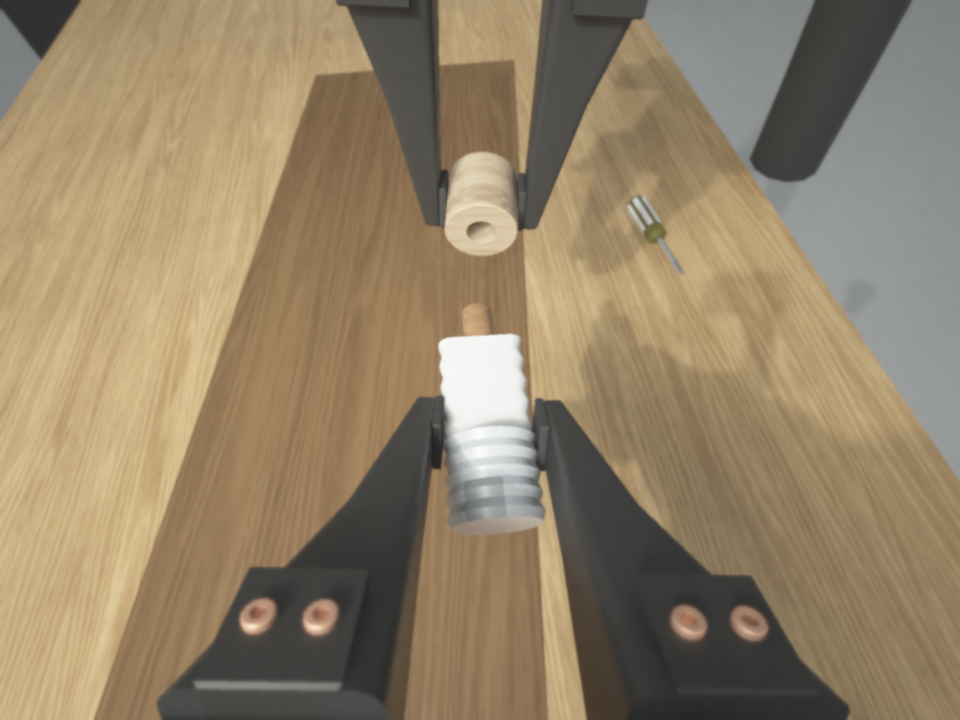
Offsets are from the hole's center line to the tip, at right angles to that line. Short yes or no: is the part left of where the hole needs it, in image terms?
Yes

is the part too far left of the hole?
yes

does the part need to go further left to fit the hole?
no

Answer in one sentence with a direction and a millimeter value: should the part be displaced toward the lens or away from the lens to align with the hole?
It should be displaced 2.3 mm toward the lens.

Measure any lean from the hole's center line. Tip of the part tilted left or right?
Left
